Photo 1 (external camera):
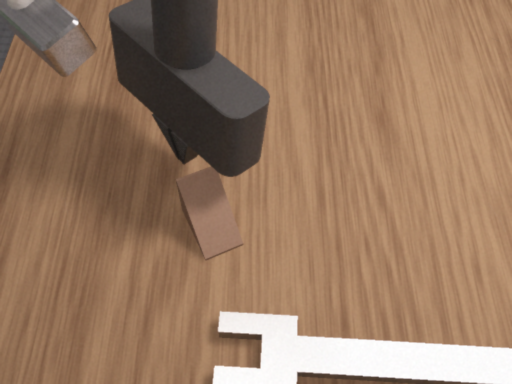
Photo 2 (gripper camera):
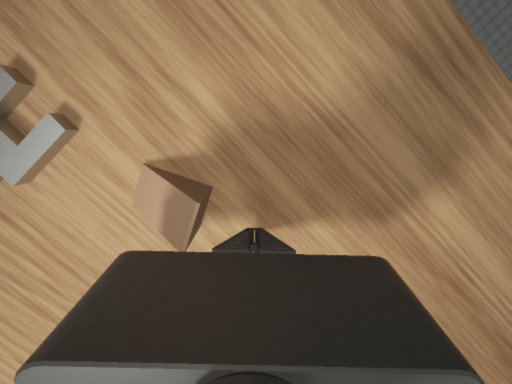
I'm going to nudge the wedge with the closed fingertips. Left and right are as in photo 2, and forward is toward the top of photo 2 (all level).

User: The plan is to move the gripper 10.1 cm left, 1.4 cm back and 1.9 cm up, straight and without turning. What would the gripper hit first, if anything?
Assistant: The wedge

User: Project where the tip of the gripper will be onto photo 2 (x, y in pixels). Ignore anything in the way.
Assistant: (95, 267)
